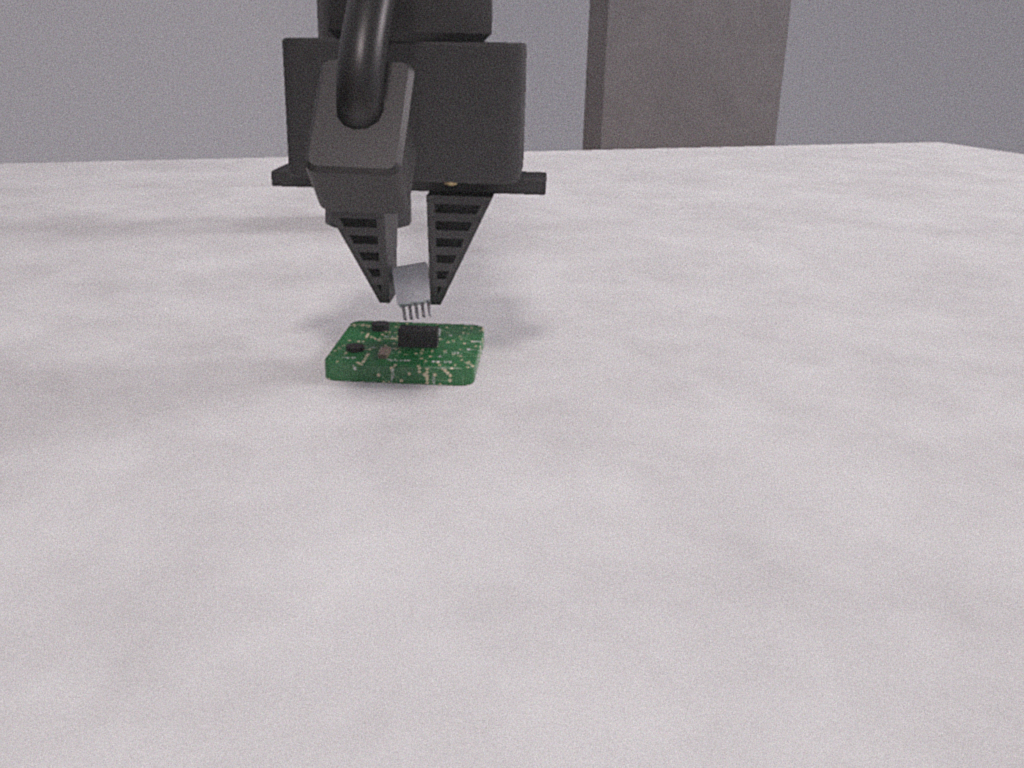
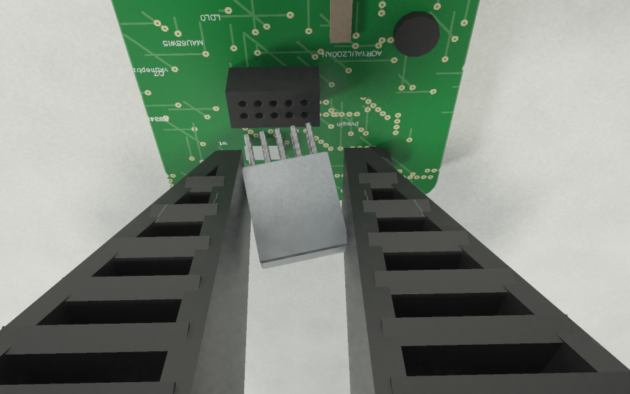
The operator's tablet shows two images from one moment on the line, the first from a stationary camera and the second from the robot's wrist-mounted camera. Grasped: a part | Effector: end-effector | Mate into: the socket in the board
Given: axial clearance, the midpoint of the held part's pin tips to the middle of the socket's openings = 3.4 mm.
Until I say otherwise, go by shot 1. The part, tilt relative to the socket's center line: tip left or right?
Right

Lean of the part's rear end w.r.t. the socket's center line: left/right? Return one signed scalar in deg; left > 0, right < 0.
+8

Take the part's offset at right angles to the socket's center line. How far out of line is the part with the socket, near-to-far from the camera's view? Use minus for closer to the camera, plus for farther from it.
+2 mm

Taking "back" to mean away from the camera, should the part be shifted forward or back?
forward

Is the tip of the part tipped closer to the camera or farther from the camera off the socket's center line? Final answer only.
Closer

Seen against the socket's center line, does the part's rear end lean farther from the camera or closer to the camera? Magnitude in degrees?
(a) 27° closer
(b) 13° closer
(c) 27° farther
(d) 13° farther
c

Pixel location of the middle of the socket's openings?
(418, 328)

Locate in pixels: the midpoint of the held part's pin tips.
(417, 318)

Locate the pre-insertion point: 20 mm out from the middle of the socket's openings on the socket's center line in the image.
(418, 278)

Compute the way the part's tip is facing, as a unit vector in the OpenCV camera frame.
[0.15, 0.98, -0.11]

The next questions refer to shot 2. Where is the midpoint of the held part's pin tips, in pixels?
(277, 132)

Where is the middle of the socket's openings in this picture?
(274, 109)

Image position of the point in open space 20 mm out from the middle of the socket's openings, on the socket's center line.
(269, 199)

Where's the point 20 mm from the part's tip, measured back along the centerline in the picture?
(303, 249)

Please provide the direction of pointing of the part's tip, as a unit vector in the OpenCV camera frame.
[-0.22, -0.94, 0.27]

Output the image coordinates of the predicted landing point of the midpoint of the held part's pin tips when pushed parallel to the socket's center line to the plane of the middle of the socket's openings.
(278, 119)

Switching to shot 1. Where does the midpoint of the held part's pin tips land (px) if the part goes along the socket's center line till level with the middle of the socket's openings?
(417, 326)

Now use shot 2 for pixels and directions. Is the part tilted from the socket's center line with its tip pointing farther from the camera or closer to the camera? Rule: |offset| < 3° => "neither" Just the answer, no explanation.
Closer

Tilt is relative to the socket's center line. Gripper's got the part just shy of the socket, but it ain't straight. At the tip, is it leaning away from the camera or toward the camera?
Toward
